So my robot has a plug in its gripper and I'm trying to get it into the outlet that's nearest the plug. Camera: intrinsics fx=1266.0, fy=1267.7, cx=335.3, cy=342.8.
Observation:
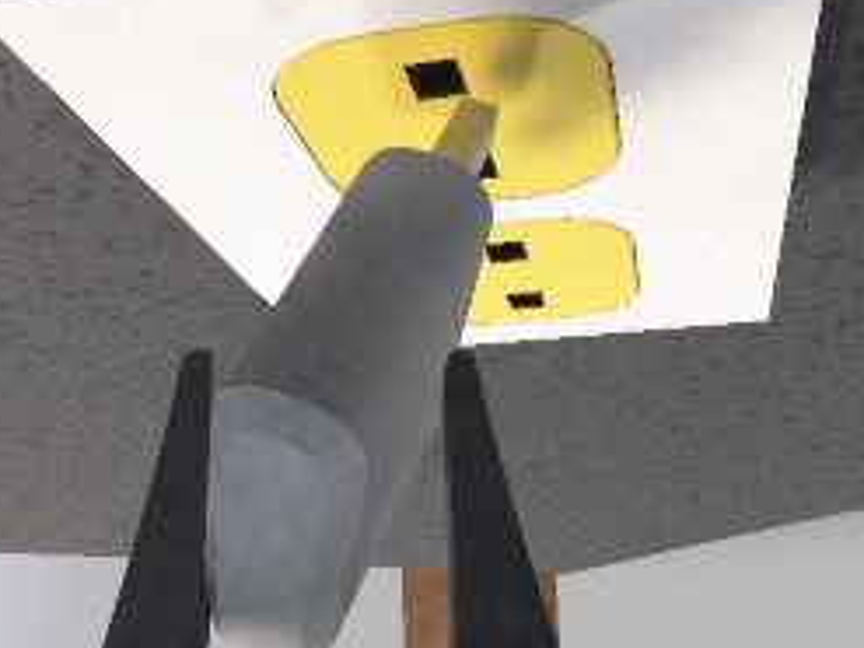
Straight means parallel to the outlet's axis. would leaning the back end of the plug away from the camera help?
yes
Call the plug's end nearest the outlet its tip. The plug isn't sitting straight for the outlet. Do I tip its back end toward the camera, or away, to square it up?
Away
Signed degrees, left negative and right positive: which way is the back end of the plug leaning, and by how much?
-20.2°
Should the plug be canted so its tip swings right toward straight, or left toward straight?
Left
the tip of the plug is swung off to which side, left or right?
right
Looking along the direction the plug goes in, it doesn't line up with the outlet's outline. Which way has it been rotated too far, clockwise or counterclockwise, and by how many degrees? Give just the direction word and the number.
clockwise 16.4
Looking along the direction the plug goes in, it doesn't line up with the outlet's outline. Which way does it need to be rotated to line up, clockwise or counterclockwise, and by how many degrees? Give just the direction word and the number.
counterclockwise 16.4
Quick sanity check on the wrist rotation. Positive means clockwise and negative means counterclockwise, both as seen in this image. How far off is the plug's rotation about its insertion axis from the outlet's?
16.4°
